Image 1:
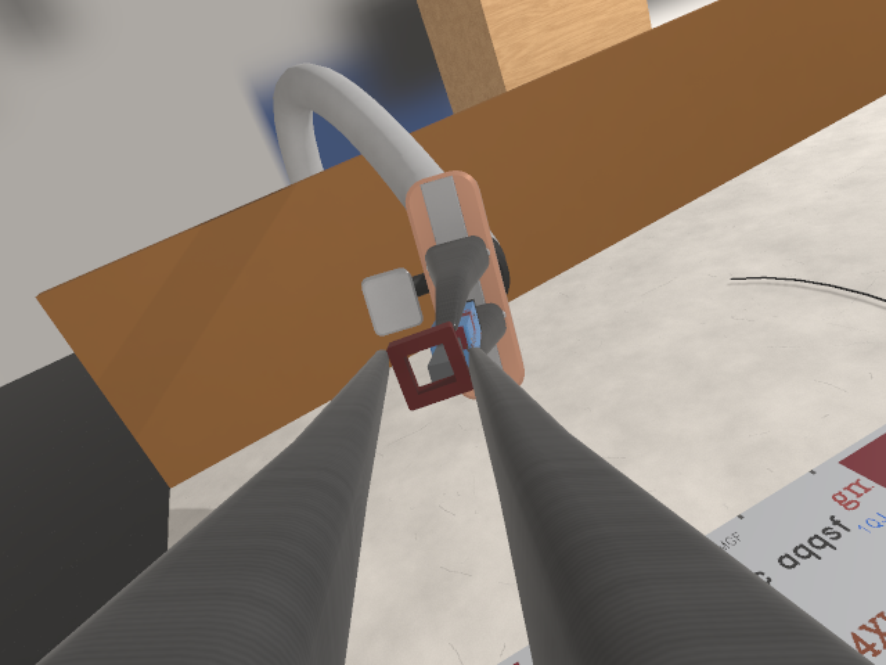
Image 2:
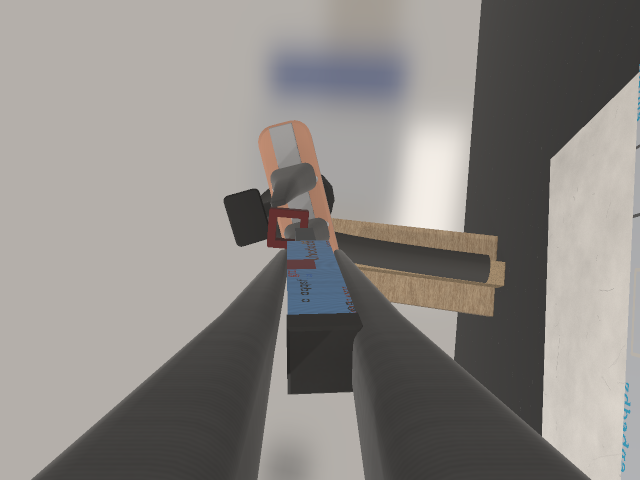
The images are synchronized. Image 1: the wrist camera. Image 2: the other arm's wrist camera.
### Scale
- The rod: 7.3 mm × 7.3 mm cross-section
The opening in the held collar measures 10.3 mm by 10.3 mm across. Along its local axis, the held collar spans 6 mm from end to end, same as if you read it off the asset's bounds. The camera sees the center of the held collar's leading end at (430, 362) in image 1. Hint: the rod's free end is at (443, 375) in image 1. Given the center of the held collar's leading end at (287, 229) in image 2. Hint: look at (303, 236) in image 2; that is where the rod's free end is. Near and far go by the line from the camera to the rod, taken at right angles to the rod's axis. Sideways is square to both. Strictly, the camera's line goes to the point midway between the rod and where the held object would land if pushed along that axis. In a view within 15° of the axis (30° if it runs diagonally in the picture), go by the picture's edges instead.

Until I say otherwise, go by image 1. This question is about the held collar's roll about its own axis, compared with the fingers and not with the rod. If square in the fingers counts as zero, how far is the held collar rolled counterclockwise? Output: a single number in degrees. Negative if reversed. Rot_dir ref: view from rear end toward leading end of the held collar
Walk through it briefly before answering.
Across its leading end, its midline runs from (399, 373) to (462, 351)
Square in the fingers, that would run from (397, 363) to (464, 361)
So it's rolled about 19° counterclockwise
=> 19
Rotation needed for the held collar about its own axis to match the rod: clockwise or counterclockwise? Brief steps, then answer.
Across its leading end, its midline runs from (399, 373) to (462, 351)
Matched to the rod, that would run from (398, 370) to (463, 354)
So it's rolled about 5° counterclockwise
=> Clockwise
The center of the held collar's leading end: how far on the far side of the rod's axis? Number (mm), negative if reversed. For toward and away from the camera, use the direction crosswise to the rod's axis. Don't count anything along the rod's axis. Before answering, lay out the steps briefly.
Image 1: leading end at (430, 362), rod at (443, 375)
Image 2: leading end at (287, 229), rod at (303, 236)
Let g be the gap along the axis, d the offset away from image 1's camera, and s the offset to the right in image 1
s ≈ -4.4 mm
In image 1 it looks -2.3 mm out along the axis: 0.29 g + 0.96 d + 0.05 s = -2.3
In image 2 it looks -6.4 mm across the axis (right is positive): 0.89 d + 0.45 s = -6.4
Solving: g = 9.3 mm, d = -5.0 mm
=> -5.0
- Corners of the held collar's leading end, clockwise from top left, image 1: (387, 342), (450, 320), (473, 381), (411, 403)
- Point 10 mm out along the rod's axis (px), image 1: (439, 386)
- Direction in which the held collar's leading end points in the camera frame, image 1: [0.03, -0.19, 0.98]
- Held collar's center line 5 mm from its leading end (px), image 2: (288, 227)
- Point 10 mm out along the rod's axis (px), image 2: (302, 230)
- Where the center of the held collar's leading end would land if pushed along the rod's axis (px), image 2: (287, 235)
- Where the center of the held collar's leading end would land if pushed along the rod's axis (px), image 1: (434, 353)
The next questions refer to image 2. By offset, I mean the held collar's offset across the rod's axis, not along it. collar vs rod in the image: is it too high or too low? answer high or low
high
